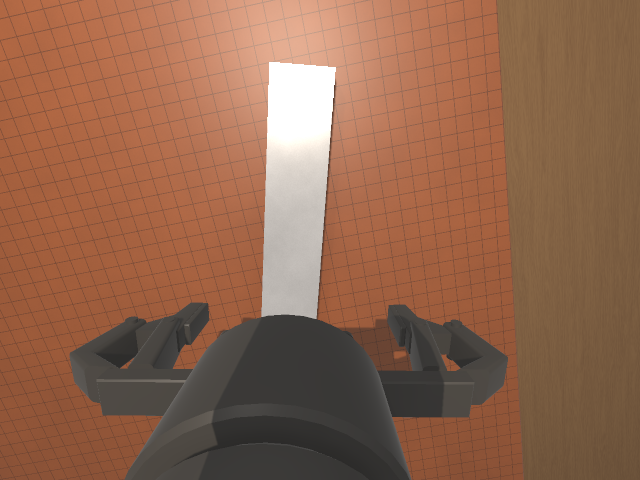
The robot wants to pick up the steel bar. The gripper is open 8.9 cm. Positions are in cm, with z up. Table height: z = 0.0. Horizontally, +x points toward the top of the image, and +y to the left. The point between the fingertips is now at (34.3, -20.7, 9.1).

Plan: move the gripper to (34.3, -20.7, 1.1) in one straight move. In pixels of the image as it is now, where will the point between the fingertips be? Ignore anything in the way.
(305, 264)

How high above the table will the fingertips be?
1.1 cm

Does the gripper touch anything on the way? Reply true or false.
false

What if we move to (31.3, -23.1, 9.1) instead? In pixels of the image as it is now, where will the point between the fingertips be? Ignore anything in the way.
(346, 366)

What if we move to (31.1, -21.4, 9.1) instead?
(314, 368)

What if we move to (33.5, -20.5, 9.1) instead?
(295, 327)

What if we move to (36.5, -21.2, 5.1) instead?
(310, 250)
